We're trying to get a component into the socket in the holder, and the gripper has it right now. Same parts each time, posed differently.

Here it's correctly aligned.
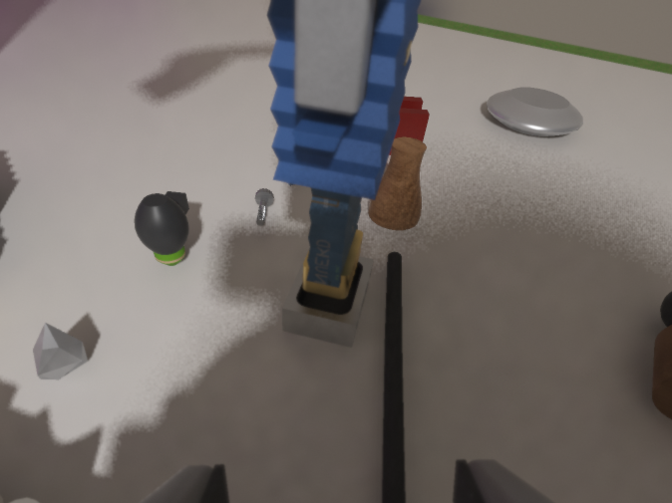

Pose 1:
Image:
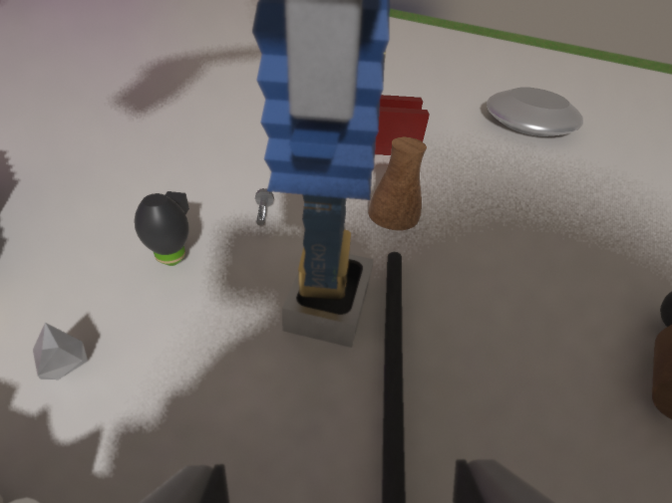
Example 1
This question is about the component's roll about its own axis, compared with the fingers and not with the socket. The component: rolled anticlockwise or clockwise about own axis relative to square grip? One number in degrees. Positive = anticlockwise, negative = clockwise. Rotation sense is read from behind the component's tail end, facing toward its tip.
0

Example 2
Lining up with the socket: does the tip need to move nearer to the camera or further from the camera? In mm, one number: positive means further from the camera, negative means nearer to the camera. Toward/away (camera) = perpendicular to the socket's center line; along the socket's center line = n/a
-0.6

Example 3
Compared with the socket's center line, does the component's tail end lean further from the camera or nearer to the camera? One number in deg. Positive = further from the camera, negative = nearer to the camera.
0

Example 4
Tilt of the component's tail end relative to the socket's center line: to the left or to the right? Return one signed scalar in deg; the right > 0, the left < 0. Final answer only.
-2

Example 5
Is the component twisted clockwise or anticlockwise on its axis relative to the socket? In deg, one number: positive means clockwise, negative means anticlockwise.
-8

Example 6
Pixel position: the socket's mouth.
(331, 281)

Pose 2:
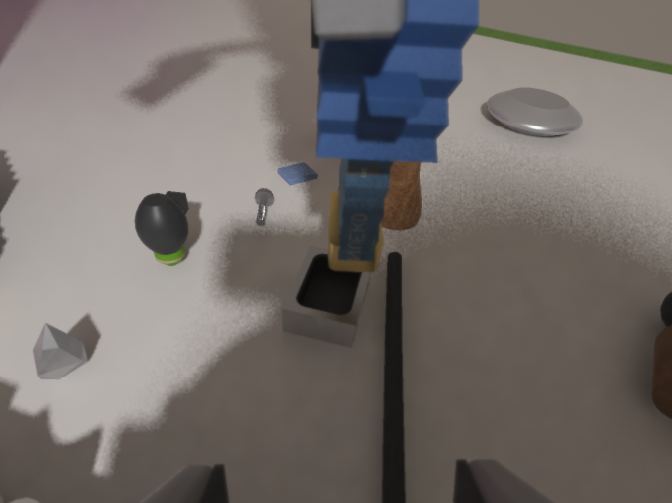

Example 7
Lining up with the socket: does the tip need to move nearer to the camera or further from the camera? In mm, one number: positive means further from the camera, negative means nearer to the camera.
0.7

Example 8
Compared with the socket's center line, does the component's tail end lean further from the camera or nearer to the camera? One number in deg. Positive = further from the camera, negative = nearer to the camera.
-6

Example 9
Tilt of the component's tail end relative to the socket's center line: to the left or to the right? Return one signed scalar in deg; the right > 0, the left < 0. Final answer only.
-1

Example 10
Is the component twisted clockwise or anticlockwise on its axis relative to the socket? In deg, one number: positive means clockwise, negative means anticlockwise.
-14

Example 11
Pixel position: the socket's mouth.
(331, 281)

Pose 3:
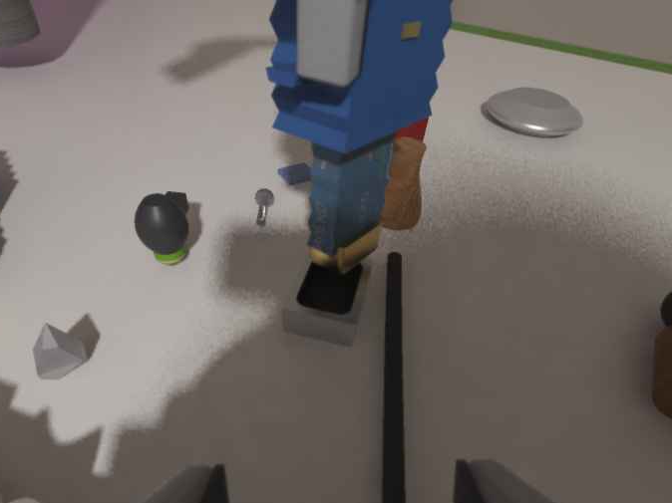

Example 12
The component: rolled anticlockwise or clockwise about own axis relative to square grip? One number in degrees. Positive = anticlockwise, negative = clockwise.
-15

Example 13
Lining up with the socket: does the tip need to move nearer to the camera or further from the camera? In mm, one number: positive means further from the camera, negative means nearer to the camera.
-10.4

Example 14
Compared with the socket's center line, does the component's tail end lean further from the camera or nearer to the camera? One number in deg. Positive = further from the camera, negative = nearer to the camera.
6

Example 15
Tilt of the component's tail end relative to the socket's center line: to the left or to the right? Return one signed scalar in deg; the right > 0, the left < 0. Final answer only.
-1

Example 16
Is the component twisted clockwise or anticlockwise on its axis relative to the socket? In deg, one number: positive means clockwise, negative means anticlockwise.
24

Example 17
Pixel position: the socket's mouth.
(331, 281)

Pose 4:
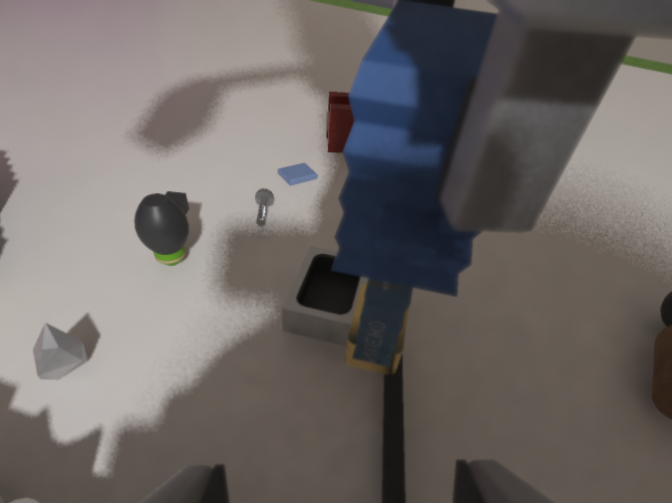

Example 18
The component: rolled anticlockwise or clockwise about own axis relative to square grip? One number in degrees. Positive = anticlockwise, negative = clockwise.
-15

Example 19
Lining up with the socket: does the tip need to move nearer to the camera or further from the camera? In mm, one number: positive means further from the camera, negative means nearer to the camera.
26.3

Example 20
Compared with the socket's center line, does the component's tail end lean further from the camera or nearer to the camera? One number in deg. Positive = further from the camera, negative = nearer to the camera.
0

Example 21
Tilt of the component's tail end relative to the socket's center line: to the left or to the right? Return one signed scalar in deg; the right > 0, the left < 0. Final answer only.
0

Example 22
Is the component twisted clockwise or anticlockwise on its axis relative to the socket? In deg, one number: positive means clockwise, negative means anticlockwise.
-1

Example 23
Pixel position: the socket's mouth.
(331, 281)

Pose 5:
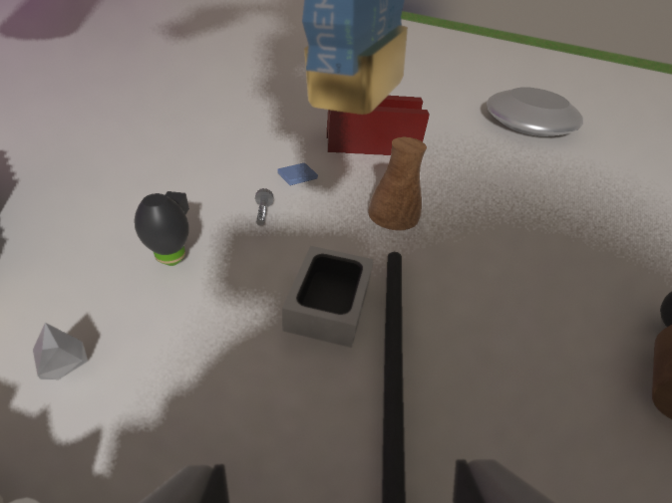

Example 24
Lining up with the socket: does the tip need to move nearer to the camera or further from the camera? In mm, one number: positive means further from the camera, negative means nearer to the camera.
1.7

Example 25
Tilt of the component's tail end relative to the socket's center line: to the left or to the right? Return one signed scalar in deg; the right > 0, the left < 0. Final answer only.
-6

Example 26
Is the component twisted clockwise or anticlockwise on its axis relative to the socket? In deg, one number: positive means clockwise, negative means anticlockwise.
12

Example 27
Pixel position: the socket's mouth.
(331, 281)

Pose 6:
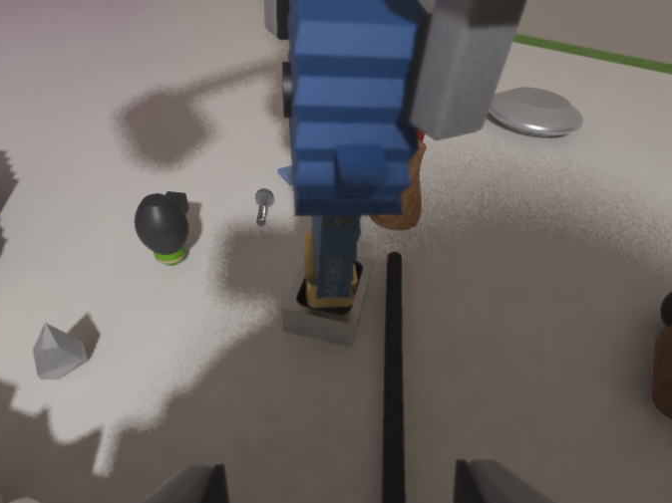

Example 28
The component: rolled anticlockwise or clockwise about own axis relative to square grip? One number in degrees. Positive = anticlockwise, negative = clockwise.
-25

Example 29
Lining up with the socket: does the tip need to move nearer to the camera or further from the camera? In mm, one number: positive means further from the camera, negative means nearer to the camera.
3.8

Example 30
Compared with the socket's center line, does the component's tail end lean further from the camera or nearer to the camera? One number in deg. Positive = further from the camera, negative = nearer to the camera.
-3

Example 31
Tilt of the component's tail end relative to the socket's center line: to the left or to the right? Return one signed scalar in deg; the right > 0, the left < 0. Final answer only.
0

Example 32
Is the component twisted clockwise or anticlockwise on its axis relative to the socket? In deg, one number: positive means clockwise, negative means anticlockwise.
-20

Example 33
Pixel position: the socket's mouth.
(331, 281)

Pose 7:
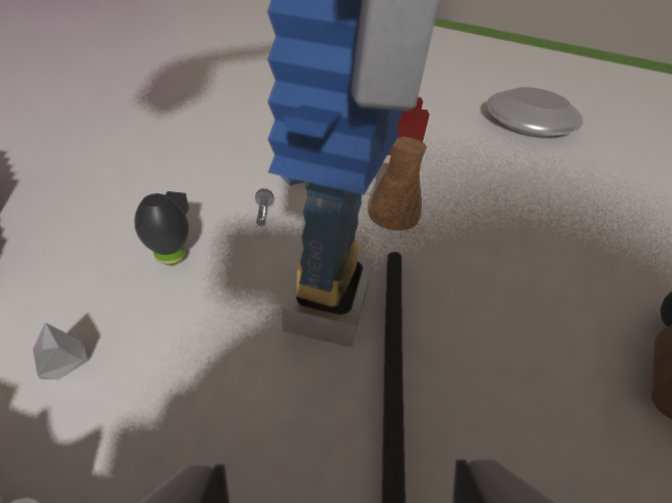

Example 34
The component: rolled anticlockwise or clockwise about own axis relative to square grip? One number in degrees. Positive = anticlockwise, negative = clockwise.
-23

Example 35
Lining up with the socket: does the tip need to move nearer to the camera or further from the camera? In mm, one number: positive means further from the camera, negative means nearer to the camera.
1.9

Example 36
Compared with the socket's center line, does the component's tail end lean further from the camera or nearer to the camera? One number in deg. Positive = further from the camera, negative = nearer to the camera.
6

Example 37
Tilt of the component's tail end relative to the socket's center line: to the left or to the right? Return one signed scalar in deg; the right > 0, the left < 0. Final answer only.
1

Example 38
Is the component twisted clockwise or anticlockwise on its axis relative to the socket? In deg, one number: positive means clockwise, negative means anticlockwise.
4

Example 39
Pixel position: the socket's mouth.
(331, 281)
